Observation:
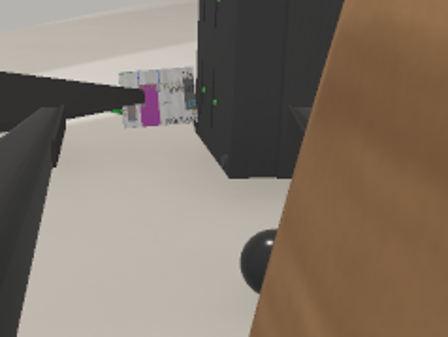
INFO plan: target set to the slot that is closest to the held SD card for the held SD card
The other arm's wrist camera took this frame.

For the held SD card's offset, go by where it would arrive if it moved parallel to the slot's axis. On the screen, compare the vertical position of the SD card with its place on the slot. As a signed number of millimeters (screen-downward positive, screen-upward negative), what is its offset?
+2.7 mm

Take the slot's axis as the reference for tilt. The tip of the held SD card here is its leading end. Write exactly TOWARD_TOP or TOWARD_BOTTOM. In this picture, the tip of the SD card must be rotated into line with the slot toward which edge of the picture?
TOWARD_BOTTOM
